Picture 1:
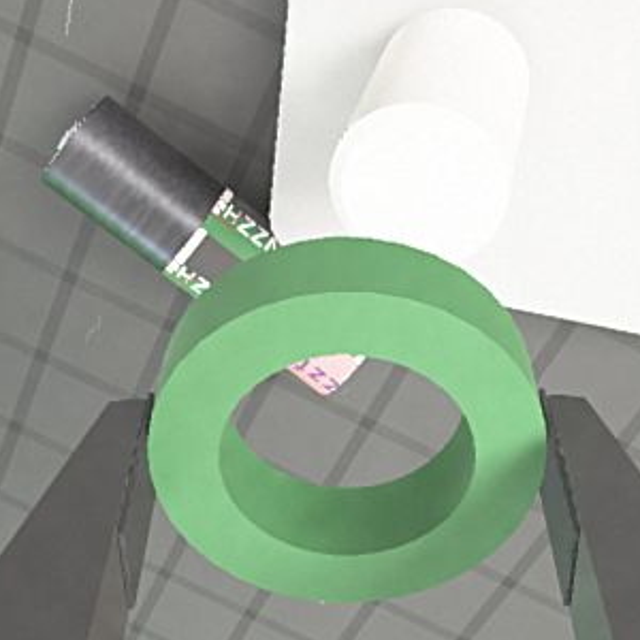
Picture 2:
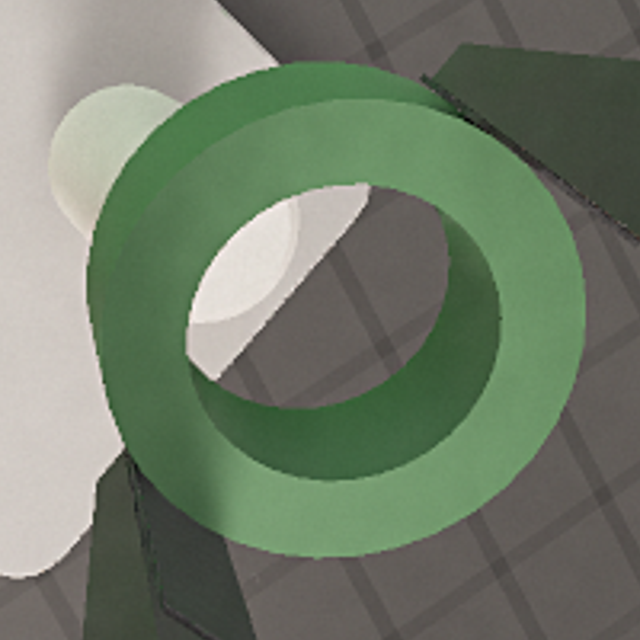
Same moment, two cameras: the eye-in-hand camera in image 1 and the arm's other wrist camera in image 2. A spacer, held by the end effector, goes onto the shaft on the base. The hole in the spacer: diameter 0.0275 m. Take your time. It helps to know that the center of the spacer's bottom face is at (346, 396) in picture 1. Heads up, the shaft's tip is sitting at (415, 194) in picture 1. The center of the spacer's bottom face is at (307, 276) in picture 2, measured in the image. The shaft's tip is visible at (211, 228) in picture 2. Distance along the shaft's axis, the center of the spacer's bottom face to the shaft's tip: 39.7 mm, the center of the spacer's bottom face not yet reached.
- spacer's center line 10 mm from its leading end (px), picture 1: (346, 452)
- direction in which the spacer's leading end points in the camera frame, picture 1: [0.01, -0.54, 0.84]
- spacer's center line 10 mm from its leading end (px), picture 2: (339, 327)
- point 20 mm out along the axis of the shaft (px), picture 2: (269, 272)
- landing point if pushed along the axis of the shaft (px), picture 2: (181, 187)
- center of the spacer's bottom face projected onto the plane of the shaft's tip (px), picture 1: (400, 233)
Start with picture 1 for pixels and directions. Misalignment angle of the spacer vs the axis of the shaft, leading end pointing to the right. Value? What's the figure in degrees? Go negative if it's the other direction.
-11
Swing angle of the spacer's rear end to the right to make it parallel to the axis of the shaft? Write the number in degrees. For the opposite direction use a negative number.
-11
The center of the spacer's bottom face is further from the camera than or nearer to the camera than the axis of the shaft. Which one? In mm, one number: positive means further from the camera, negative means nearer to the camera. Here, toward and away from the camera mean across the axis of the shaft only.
6.7
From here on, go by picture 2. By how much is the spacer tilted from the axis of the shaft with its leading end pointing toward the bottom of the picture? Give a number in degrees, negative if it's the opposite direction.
-9
